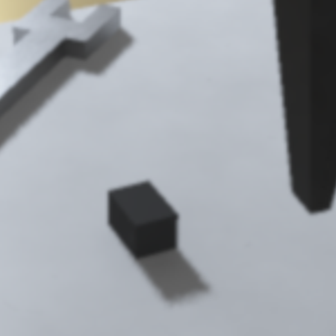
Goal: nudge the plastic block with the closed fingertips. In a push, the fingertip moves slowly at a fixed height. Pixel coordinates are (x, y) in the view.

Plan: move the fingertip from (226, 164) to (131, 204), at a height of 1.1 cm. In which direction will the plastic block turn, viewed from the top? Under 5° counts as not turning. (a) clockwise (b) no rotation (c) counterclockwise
c
